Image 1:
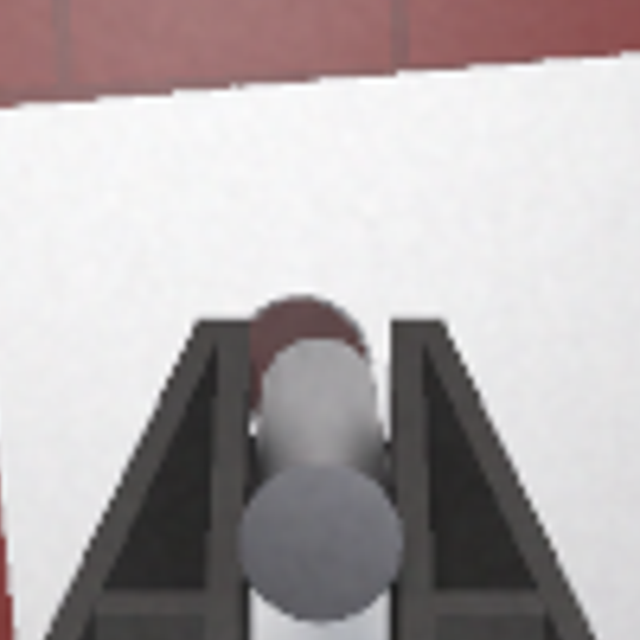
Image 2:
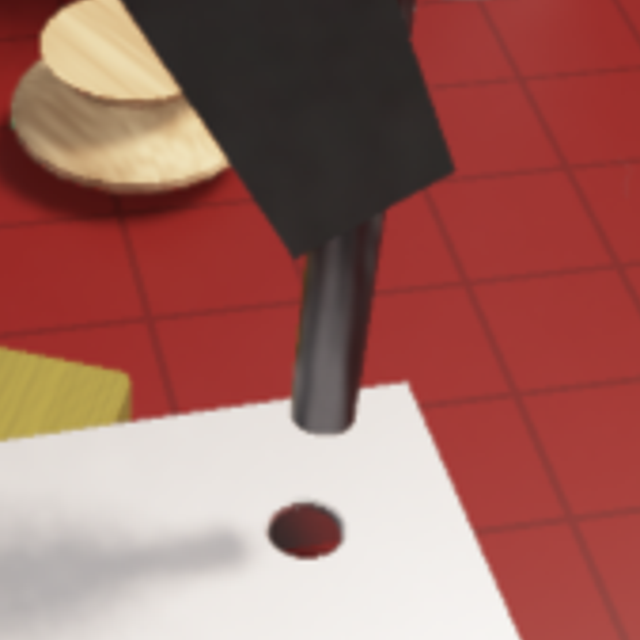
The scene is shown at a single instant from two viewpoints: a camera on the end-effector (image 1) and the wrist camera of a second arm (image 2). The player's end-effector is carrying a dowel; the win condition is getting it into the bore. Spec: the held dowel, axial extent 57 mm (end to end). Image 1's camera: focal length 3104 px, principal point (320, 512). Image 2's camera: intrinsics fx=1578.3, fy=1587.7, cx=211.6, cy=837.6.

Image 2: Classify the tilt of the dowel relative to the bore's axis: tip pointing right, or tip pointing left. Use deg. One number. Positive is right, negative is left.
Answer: 0
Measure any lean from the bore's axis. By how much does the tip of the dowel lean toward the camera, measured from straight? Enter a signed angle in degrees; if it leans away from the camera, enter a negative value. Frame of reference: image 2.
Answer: 4°
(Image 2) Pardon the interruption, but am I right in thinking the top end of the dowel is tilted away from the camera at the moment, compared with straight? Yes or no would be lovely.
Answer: Yes
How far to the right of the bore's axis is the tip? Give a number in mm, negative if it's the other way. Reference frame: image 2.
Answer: 0.4
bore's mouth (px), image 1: (300, 366)
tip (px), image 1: (319, 395)
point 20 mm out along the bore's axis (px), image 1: (322, 408)
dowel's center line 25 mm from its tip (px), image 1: (319, 449)
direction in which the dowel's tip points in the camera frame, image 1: [0.00, -0.15, 0.99]
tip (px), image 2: (322, 414)
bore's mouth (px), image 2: (305, 528)
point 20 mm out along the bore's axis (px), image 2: (321, 397)
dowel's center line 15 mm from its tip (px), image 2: (337, 293)
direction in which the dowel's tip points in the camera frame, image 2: [-0.04, 0.60, 0.80]
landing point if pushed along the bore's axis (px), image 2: (308, 528)
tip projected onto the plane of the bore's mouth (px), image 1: (300, 360)
